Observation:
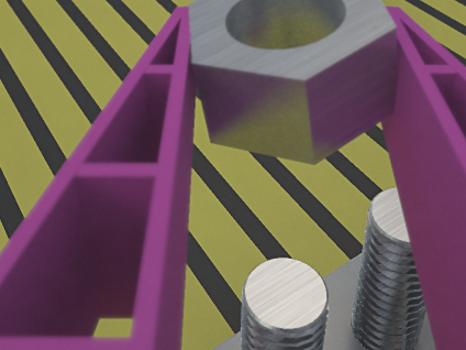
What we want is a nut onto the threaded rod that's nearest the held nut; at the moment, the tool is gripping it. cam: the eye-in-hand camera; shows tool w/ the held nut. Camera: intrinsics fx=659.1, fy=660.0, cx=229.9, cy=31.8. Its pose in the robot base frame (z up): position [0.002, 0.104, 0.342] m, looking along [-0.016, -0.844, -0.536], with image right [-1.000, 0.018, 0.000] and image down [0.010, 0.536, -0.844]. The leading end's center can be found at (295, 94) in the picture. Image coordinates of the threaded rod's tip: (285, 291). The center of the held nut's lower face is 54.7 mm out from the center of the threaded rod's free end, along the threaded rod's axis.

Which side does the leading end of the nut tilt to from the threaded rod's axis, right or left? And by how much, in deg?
right, 9°

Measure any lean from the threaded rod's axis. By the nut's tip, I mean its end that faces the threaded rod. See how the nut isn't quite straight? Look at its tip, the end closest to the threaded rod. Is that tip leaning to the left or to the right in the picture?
Right

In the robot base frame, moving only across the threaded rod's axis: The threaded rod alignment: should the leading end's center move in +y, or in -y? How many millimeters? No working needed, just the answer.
+y, 1 mm

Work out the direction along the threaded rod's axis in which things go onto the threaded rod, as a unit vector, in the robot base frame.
[0.00, 0.00, -1.00]

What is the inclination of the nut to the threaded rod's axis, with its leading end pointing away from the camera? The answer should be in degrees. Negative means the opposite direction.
1

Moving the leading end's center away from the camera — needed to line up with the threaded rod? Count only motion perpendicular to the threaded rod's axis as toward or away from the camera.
no

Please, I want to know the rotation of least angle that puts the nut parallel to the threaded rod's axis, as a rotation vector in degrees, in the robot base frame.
[0, -9, 0]

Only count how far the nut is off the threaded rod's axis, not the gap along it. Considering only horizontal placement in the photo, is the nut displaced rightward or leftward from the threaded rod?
It's displaced leftward.

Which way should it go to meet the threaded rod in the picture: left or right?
Right
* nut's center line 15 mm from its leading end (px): (286, 24)
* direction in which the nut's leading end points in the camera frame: [0.15, 0.83, 0.53]
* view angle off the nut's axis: 52°
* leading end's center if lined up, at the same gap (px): (299, 97)
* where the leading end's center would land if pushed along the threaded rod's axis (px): (282, 288)
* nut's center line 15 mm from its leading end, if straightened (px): (300, 23)
